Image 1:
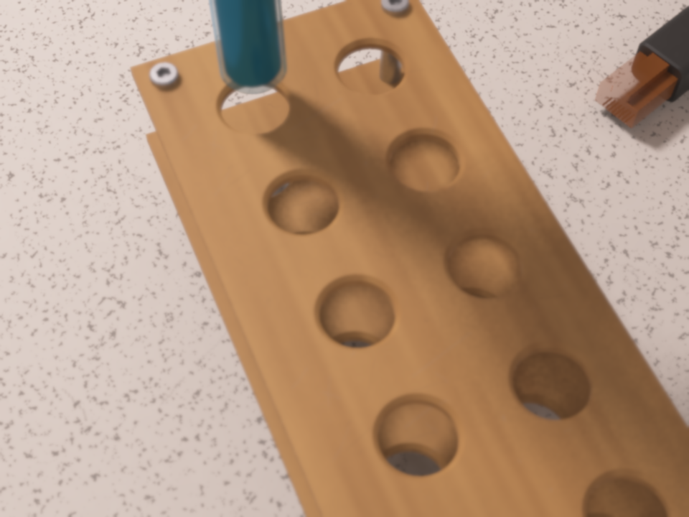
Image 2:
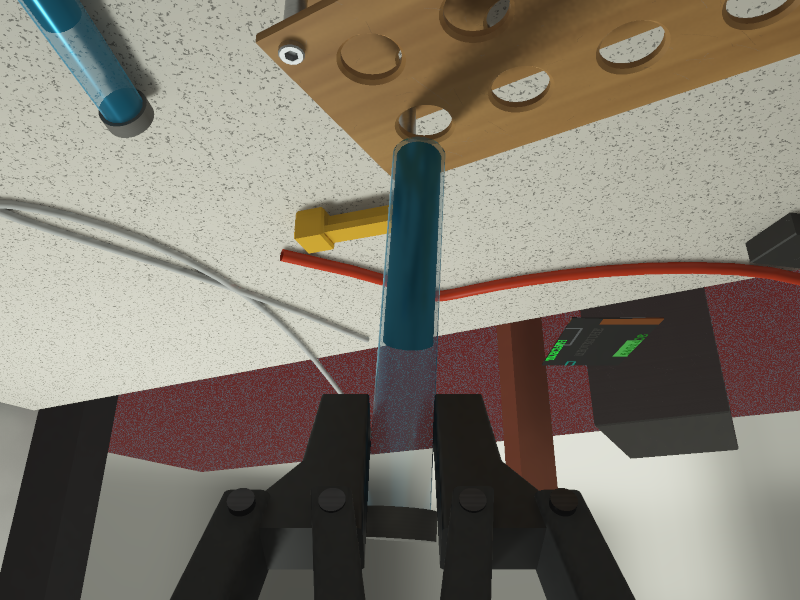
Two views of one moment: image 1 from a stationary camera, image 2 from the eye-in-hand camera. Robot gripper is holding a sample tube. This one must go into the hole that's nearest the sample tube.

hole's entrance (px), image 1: [254, 104]
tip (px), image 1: [253, 72]
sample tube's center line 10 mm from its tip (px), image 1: [249, 33]
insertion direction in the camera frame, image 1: [-0.01, 0.52, 0.85]
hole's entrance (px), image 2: [425, 125]
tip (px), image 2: [419, 151]
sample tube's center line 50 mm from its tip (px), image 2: [408, 344]
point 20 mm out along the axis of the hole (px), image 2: [426, 193]
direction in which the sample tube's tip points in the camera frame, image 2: [0.06, -0.92, 0.38]
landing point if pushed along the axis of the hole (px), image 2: [419, 125]
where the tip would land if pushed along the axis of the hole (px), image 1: [256, 98]
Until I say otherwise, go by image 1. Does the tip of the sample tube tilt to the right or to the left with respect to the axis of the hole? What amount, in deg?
right, 1°
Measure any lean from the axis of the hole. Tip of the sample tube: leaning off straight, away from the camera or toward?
Toward
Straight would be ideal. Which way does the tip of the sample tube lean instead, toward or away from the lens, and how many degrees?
Toward the lens, 4°
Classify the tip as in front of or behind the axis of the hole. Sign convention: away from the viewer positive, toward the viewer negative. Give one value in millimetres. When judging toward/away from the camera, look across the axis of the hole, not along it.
+1.5
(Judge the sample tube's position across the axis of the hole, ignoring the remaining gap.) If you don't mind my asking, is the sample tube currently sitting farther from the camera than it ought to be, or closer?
farther
